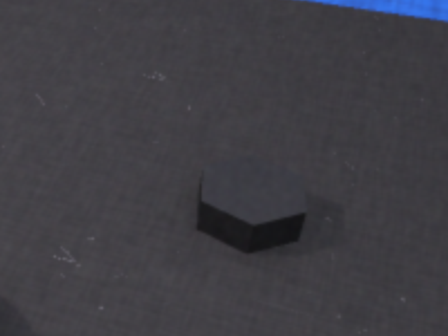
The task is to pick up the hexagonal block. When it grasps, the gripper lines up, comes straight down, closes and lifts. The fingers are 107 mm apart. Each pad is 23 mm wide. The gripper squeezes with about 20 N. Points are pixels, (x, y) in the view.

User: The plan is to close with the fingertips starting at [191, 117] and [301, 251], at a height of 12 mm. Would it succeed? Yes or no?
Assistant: Yes
